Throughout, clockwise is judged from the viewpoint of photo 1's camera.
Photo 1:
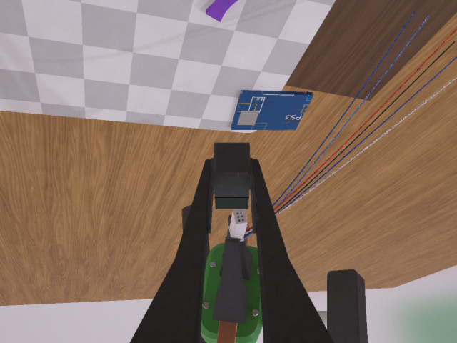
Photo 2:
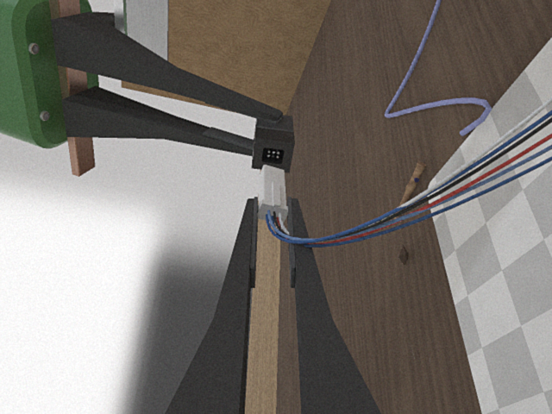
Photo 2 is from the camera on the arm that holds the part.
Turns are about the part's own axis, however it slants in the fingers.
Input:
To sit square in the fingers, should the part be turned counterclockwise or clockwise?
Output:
Clockwise
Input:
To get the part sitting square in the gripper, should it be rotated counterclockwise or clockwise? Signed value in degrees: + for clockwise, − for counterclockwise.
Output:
20
